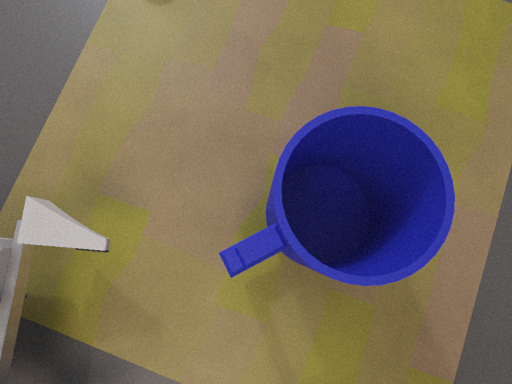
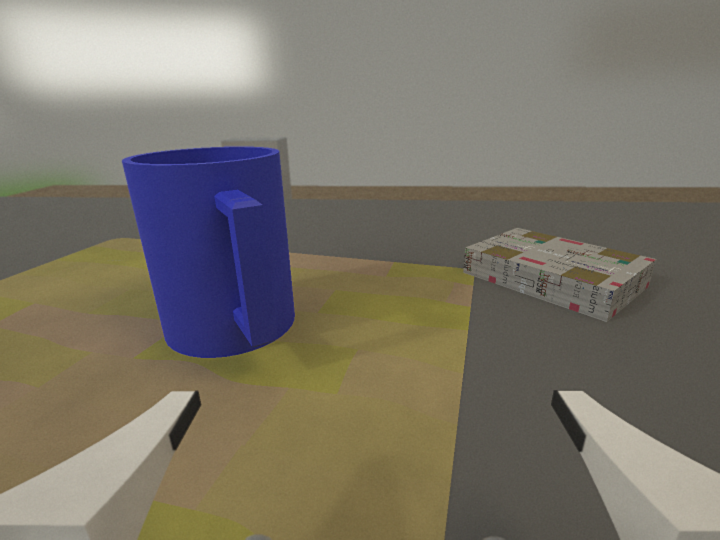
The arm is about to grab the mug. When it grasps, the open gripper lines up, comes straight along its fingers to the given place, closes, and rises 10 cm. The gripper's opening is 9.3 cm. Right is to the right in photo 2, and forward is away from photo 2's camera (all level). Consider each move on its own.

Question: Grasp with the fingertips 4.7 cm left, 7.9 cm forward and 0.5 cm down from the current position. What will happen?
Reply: It's held firmly, and lifts cleanly.

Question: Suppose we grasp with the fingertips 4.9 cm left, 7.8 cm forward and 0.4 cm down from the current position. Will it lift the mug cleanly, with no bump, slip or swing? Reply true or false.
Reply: true

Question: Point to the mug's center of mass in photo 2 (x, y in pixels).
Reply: (224, 258)

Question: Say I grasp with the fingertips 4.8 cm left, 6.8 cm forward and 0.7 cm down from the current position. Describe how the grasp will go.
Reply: It slips out as the fingers close.

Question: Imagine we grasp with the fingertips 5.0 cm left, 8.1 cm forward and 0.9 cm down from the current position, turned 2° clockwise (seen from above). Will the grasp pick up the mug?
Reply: Yes

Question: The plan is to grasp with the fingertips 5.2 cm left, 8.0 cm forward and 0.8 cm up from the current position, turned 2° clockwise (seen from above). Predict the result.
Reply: It's held firmly, and lifts cleanly.

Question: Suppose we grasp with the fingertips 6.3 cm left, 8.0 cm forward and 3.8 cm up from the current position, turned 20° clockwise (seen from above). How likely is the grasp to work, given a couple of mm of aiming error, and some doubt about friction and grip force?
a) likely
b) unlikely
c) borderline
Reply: b

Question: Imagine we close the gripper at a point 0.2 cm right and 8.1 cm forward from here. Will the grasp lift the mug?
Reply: No

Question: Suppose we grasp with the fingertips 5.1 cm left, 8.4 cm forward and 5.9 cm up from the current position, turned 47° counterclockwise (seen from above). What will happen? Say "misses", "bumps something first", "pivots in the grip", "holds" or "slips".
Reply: misses

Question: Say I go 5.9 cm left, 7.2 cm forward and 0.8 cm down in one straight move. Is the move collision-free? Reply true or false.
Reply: true

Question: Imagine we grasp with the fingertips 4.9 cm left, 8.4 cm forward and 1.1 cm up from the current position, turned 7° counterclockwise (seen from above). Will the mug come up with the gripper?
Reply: Yes.

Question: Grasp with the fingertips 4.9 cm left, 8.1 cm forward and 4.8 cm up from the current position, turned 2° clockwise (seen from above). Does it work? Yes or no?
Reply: No

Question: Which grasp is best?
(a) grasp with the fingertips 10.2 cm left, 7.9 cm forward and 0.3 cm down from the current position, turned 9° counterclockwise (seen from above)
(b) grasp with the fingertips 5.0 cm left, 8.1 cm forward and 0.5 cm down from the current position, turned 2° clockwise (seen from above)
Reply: (b)
